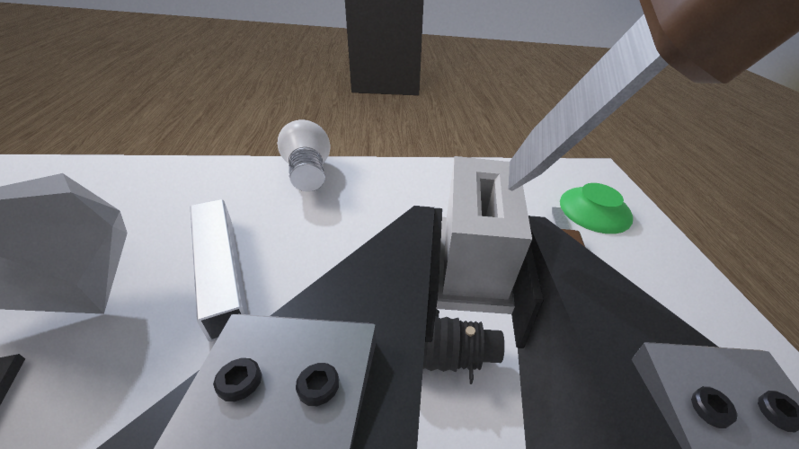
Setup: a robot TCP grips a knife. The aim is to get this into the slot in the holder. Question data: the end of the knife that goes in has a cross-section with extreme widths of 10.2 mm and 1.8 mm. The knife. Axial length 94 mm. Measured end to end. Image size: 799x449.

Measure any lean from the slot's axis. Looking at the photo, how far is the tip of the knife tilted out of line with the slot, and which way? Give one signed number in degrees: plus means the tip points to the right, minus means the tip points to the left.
-23.8°
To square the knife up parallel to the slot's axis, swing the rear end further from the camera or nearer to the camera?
Further
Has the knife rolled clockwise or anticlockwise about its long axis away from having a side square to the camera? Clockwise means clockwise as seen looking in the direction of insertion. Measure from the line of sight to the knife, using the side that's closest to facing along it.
Anticlockwise
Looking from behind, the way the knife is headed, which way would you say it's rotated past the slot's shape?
Clockwise.
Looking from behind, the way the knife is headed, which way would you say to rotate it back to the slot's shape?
Counterclockwise.
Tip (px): [510, 175]
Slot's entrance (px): [489, 193]
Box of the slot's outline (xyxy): [480, 174, 498, 214]
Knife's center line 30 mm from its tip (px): [643, 49]
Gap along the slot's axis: 5 mm
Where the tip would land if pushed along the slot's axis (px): [505, 195]
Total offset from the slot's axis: 3 mm
